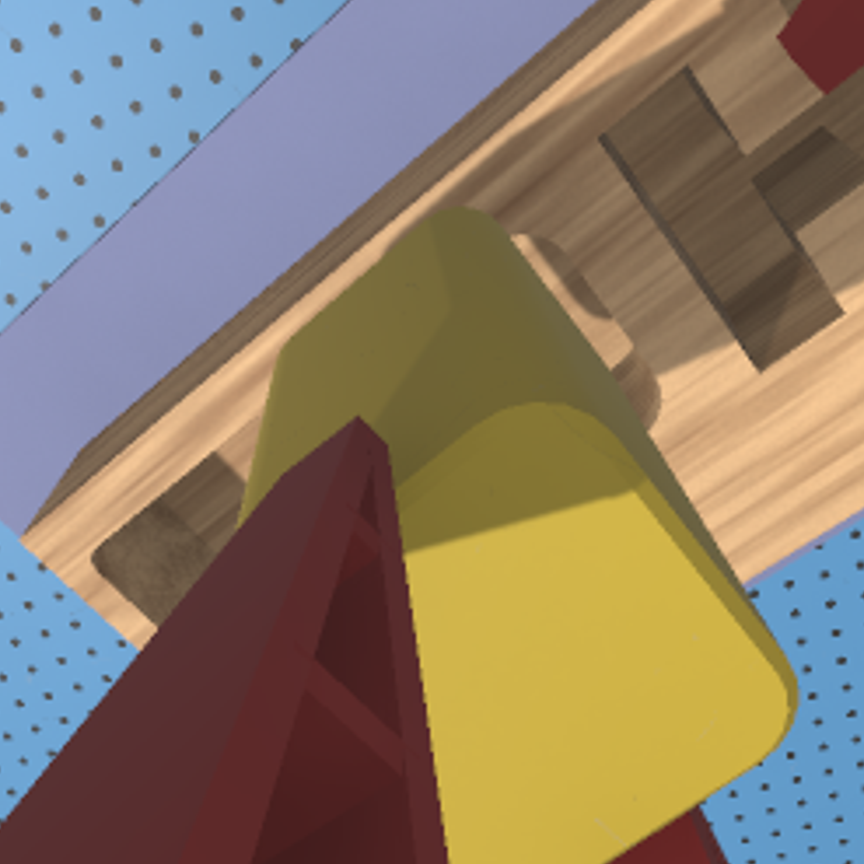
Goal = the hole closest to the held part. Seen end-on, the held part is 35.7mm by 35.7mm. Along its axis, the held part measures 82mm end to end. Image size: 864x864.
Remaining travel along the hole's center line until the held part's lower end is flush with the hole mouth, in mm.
24.0 mm
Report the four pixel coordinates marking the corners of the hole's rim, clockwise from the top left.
(337, 372), (535, 211), (681, 410), (488, 545)
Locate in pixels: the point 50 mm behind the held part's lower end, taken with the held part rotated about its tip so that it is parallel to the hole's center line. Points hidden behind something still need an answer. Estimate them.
(432, 566)
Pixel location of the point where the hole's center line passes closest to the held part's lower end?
(512, 455)
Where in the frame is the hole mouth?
(510, 391)
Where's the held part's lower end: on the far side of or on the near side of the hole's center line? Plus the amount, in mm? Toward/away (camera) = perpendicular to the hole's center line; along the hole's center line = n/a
near side, 9.7 mm
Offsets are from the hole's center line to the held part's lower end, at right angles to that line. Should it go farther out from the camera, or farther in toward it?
Farther out from the camera, 9.7 mm.
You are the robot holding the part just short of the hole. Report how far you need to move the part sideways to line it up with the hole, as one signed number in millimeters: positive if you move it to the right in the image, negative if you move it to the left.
+9.0 mm
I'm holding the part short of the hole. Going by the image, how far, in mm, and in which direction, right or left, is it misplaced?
9.0 mm, left
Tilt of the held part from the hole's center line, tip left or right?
left
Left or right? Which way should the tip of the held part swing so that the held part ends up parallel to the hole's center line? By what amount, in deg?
right, 5°
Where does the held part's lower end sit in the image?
(446, 385)
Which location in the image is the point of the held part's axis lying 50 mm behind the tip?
(475, 533)
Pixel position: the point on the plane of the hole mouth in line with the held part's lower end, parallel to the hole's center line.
(450, 327)
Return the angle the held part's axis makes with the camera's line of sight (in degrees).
16°
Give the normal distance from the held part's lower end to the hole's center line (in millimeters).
13.2 mm
